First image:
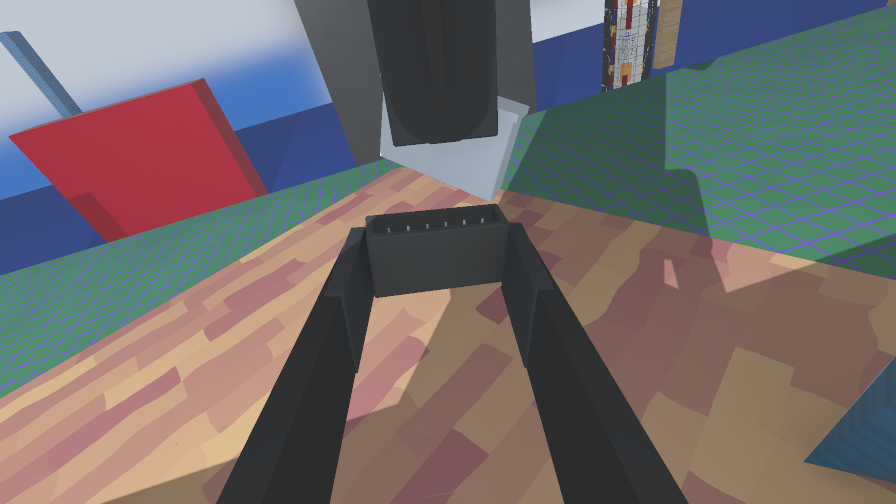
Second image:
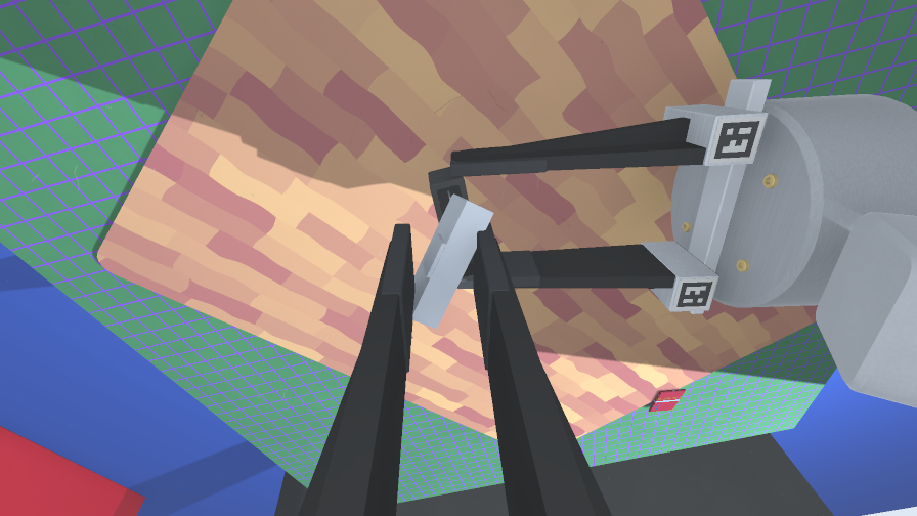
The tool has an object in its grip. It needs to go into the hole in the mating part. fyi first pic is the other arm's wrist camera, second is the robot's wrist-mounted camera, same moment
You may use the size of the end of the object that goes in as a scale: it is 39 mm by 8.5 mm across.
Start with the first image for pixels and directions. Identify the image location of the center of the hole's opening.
x=436, y=219

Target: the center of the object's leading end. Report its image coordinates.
x=438, y=173

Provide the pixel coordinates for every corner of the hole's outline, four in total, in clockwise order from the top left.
x=372, y=218, x=492, y=206, x=501, y=220, x=373, y=234

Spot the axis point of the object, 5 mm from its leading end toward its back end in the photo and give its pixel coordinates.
x=440, y=158

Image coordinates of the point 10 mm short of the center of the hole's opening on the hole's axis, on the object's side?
x=436, y=190

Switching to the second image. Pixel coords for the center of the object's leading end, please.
x=440, y=246

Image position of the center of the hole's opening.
x=458, y=234

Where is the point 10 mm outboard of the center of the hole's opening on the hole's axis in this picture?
x=461, y=244

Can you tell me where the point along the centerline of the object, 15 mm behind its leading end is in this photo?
x=446, y=257

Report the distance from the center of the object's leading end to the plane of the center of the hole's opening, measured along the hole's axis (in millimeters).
12

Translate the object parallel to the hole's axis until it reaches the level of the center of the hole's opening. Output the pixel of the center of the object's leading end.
x=438, y=234

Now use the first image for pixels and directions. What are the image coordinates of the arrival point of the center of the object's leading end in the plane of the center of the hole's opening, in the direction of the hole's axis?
x=438, y=206

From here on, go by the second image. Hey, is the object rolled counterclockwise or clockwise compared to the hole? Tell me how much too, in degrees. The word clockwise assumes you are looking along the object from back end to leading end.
39 degrees clockwise

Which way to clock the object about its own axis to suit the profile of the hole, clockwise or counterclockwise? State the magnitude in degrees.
39 degrees counterclockwise

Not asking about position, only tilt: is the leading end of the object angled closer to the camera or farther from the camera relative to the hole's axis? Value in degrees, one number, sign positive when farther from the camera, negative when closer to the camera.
8

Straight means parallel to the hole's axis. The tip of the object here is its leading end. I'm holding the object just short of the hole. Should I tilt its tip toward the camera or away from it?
Toward the camera.

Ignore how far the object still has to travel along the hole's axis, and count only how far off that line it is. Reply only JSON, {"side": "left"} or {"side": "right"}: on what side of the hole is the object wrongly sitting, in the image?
{"side": "left"}

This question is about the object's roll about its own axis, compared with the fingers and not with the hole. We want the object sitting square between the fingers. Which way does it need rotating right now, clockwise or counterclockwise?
It needs rotating counterclockwise, by 27°.

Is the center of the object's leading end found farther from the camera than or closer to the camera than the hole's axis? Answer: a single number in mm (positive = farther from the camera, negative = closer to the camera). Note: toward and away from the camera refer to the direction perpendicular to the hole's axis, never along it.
-2

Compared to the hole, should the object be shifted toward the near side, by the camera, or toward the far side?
Toward the far side, 2 mm.

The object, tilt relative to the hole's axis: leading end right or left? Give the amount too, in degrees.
6 degrees left

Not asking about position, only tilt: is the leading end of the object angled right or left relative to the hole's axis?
left

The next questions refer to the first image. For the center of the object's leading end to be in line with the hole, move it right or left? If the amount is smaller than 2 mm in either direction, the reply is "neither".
neither
